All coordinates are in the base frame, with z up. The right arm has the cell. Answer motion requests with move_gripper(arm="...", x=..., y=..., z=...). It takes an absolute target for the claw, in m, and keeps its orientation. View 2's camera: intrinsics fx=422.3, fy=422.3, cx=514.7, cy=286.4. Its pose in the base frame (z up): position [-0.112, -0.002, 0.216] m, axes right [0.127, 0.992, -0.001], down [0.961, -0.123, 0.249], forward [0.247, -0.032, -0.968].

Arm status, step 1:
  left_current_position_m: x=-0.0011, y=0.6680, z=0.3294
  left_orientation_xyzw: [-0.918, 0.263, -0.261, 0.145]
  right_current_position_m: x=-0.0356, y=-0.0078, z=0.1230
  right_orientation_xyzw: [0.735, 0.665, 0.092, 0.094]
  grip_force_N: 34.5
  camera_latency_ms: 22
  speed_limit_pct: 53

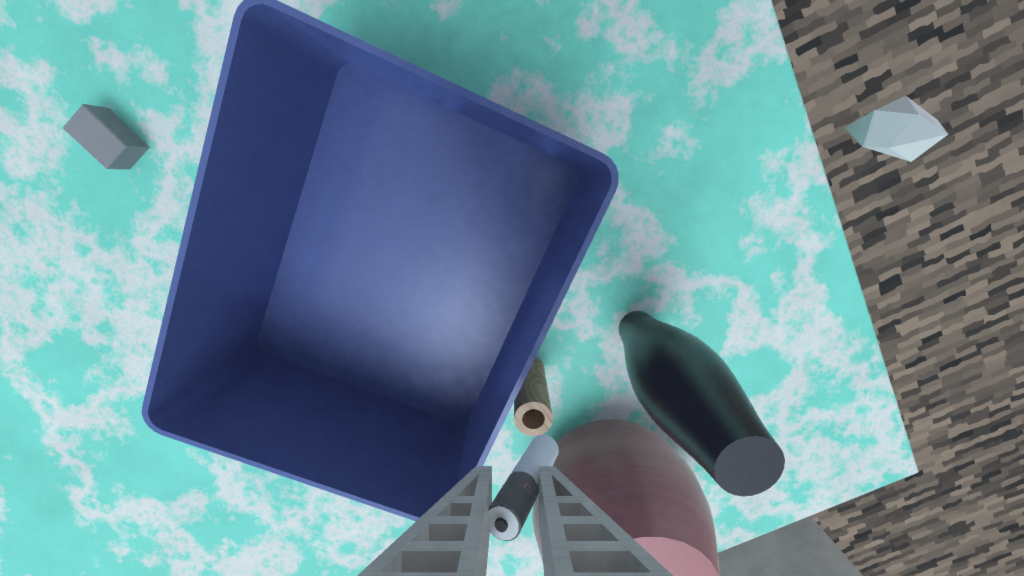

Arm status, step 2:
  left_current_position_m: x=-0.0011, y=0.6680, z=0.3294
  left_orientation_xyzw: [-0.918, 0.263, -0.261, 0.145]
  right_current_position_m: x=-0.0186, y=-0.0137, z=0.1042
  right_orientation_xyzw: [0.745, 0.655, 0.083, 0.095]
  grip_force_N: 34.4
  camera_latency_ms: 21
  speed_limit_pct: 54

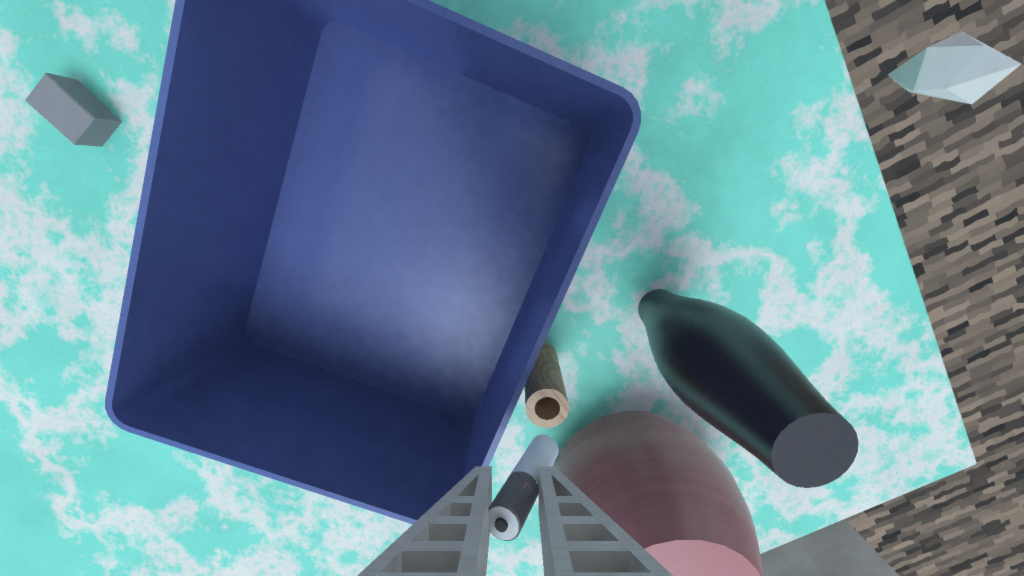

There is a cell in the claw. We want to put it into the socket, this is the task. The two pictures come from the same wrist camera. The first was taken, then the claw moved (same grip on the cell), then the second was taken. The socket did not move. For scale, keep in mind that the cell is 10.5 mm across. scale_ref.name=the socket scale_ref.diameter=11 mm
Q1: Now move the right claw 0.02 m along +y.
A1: move_gripper(arm="right", x=-0.0186, y=0.0063, z=0.1042)
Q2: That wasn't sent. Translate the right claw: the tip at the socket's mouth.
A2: move_gripper(arm="right", x=-0.0182, y=-0.0108, z=0.0770)
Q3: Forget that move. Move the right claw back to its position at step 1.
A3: move_gripper(arm="right", x=-0.0356, y=-0.0078, z=0.1230)
